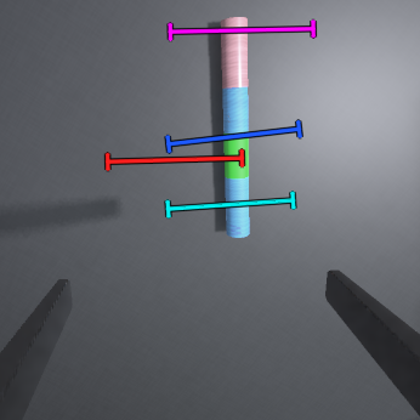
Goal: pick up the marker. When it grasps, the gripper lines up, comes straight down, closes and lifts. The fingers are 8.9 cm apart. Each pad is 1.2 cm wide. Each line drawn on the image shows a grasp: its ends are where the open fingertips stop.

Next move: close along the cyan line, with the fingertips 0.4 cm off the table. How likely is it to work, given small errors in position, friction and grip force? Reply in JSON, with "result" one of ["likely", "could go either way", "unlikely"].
{"result": "likely"}
